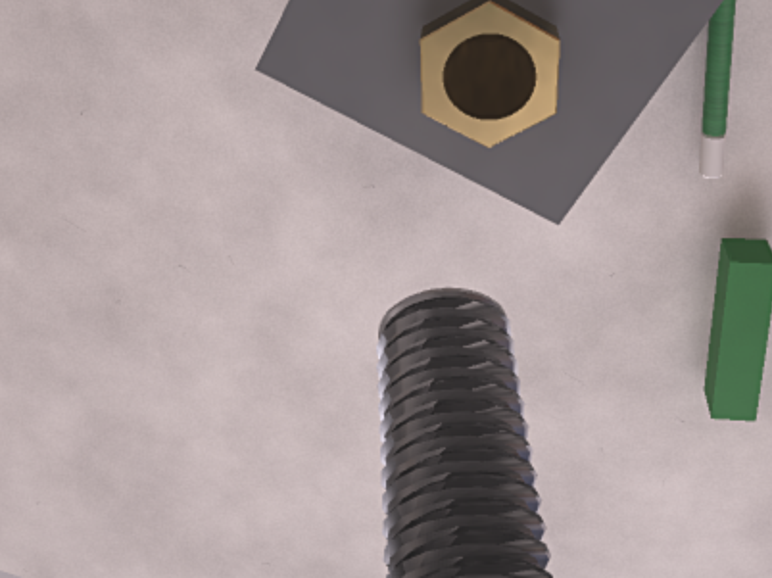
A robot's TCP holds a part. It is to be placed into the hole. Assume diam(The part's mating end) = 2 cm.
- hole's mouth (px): (489, 77)
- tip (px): (443, 326)
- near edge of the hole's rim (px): (490, 33)
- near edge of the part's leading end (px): (444, 287)
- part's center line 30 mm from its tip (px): (464, 532)
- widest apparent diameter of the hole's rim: 94 px
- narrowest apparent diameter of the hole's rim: 86 px
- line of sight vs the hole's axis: 21.8°
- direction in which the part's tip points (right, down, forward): [-0.09, -0.64, 0.76]
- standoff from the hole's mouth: 72.4 mm
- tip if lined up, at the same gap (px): (495, 266)
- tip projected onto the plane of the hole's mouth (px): (455, 121)
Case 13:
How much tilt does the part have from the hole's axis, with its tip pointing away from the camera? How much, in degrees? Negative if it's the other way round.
-15.6
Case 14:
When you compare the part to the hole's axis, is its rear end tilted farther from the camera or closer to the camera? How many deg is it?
farther, 15.6°
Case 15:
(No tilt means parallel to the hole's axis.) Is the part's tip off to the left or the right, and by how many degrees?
The left, 7.1°
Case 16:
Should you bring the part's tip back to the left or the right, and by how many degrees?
The right, 7.1°
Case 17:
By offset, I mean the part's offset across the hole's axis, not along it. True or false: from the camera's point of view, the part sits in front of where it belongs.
False
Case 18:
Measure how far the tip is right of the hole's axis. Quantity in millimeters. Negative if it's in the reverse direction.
-7.5
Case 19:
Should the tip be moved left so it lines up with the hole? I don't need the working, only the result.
no
